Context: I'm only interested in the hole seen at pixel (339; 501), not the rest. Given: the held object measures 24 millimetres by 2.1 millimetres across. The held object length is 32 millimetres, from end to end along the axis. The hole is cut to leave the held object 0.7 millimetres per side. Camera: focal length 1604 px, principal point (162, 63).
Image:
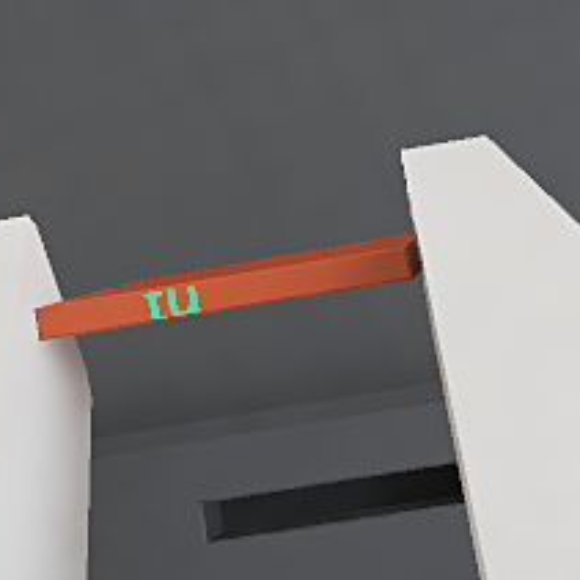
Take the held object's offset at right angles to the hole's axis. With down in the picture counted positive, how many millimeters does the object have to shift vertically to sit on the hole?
19.7 mm

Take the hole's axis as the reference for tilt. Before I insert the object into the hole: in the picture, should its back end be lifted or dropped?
Lifted

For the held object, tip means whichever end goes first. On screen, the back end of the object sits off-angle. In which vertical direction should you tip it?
Up

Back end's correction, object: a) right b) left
a

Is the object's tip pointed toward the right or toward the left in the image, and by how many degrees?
Toward the right, 3°

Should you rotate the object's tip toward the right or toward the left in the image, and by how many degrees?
Toward the left, 3°

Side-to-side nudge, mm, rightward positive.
2.8 mm

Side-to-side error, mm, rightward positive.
-2.8 mm

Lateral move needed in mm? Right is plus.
2.8 mm
